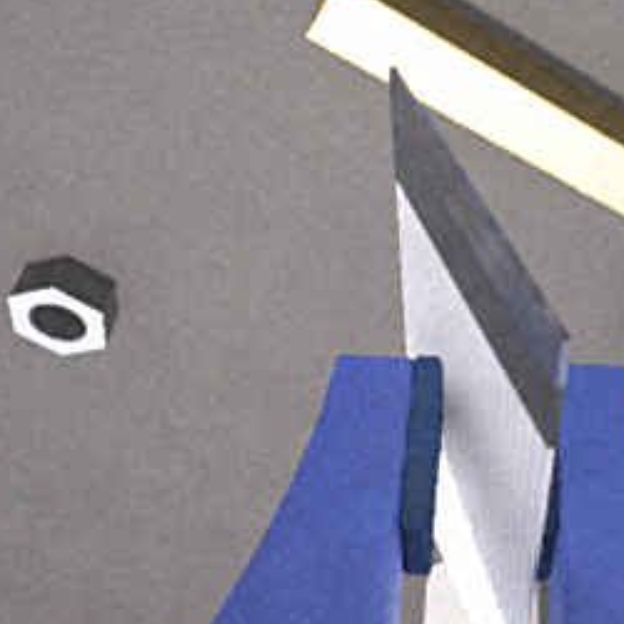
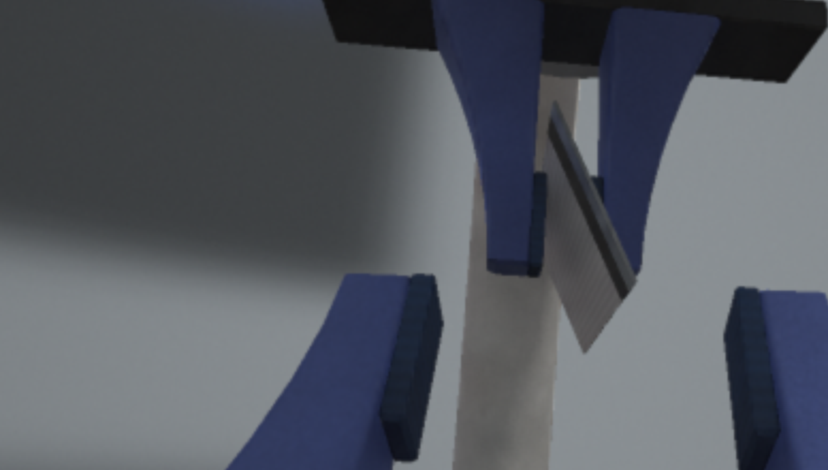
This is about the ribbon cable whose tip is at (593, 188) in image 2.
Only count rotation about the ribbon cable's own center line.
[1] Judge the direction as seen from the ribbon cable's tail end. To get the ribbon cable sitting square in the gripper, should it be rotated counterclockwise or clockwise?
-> counterclockwise
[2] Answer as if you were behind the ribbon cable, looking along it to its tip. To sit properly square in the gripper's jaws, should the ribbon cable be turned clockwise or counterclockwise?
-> counterclockwise
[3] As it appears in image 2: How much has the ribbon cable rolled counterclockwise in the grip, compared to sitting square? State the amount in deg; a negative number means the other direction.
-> +25
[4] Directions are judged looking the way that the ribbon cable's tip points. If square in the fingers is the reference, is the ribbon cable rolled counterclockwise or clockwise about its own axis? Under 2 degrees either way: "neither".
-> clockwise
